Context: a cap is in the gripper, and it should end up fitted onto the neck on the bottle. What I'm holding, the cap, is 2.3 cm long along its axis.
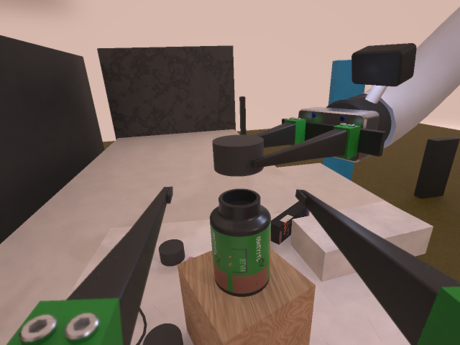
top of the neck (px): [239, 196]
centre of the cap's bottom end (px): [238, 167]
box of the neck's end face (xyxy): [219, 188, 259, 206]
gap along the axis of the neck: 27 mm
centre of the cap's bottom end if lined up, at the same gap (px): [238, 167]
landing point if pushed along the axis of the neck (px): [239, 196]
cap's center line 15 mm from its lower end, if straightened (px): [238, 150]
